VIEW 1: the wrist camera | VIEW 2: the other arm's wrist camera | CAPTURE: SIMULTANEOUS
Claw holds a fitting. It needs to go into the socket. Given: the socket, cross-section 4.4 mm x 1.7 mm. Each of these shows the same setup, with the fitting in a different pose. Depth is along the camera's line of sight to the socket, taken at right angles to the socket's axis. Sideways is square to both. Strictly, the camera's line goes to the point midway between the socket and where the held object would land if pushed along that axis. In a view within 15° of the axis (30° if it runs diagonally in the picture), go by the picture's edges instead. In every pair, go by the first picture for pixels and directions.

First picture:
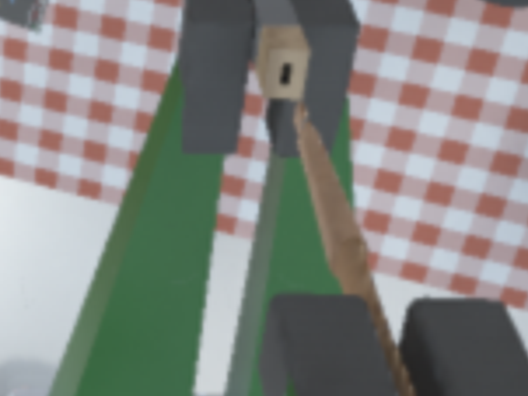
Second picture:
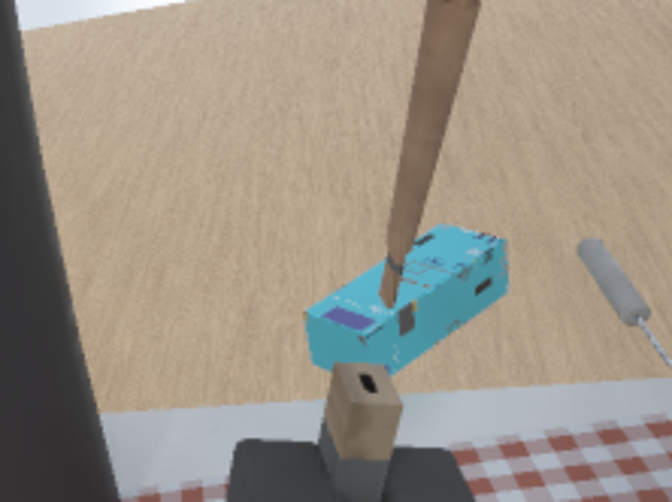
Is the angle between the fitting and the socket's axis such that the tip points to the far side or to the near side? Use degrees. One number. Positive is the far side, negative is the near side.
0
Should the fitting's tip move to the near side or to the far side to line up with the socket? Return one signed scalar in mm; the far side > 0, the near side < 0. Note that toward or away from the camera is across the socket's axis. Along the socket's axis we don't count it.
0.0
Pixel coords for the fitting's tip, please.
(299, 112)

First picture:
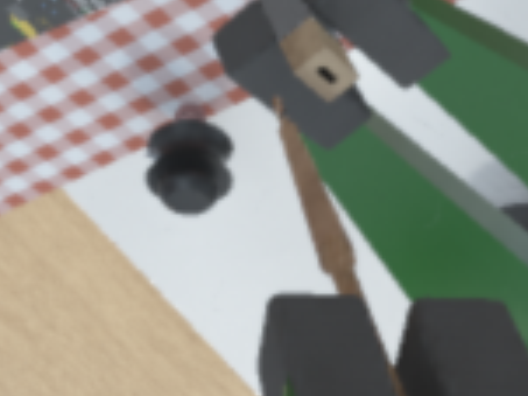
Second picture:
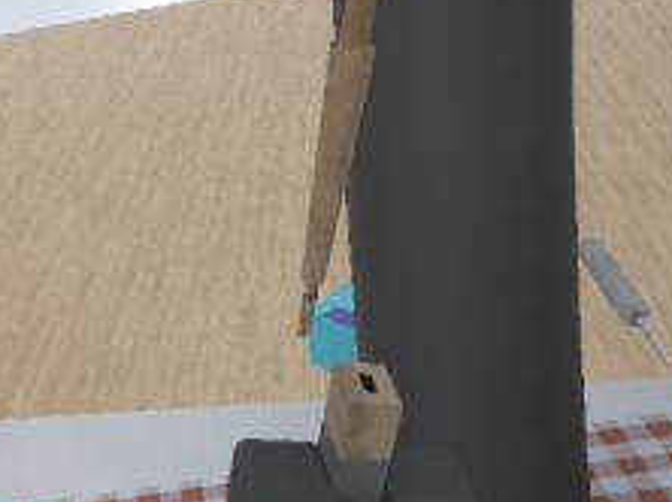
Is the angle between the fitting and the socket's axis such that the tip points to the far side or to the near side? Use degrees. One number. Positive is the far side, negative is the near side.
6
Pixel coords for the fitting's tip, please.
(277, 106)

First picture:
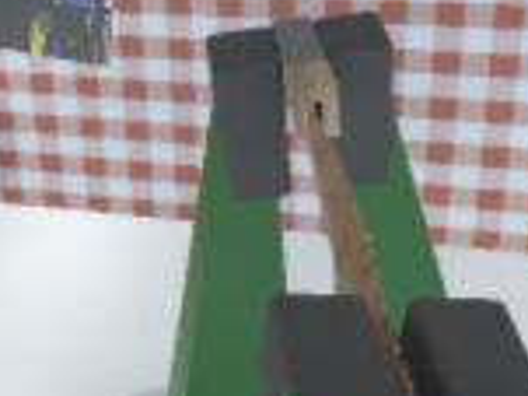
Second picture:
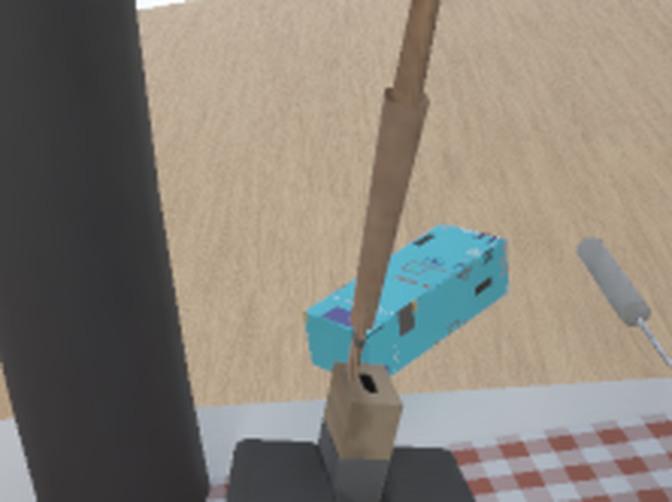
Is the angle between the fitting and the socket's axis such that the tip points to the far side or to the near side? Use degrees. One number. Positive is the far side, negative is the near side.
0
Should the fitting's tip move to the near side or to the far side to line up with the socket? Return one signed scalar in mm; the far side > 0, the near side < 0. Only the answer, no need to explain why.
1.9
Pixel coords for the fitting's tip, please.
(307, 108)

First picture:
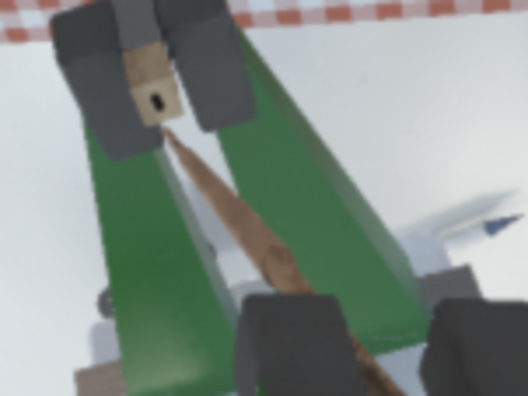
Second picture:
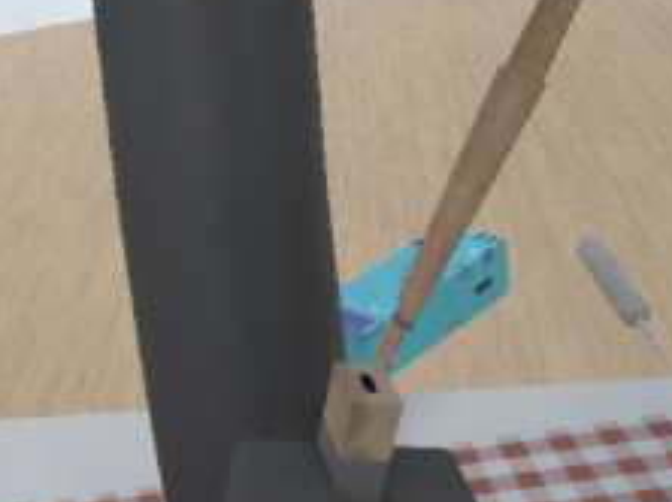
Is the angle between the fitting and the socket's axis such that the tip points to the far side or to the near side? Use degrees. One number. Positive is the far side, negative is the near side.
13
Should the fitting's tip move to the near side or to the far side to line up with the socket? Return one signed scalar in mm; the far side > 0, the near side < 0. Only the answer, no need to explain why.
-2.4
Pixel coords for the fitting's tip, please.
(167, 135)

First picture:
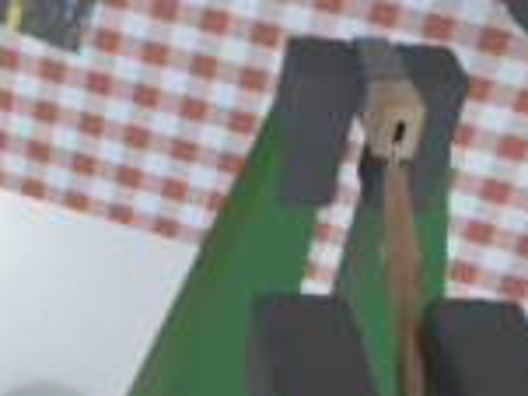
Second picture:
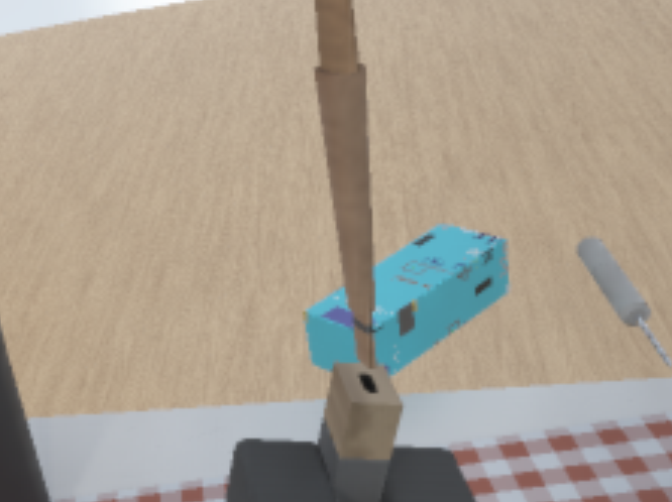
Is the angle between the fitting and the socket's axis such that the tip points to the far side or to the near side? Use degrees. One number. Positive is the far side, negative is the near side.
13
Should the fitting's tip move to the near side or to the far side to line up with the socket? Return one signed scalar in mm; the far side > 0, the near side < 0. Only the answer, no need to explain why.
-0.9
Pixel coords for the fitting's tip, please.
(393, 157)

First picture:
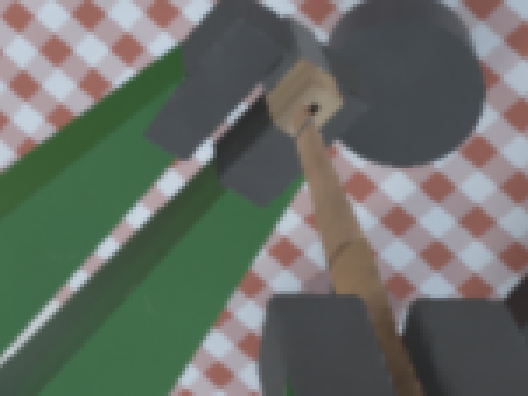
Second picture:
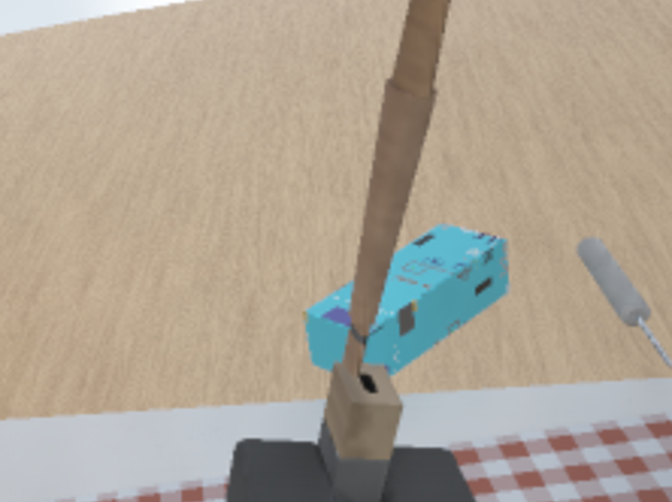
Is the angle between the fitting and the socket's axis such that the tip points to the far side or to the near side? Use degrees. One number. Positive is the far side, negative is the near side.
0
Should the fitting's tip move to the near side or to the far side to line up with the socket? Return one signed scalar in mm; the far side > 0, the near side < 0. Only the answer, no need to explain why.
2.1
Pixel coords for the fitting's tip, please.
(298, 112)
